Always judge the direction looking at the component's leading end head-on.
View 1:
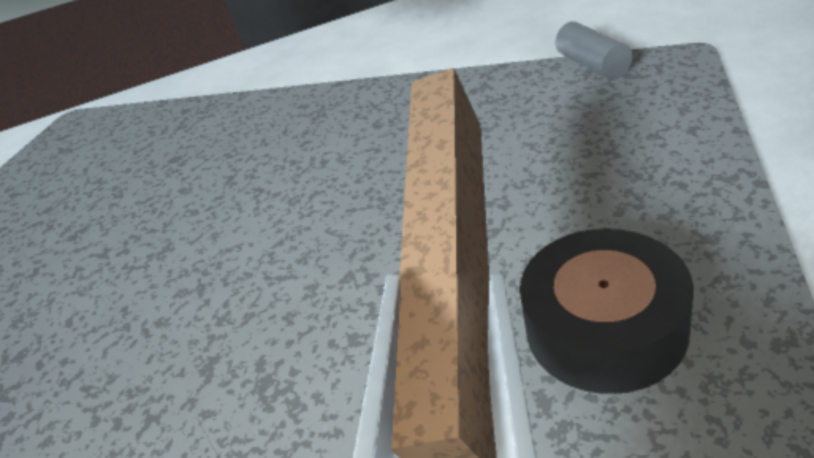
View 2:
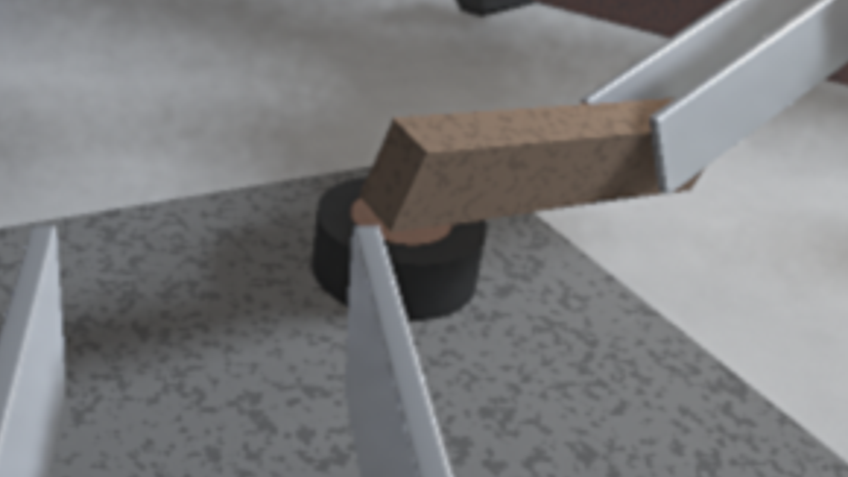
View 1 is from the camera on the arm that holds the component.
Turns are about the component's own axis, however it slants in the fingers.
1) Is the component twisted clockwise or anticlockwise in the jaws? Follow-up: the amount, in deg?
clockwise, 22°
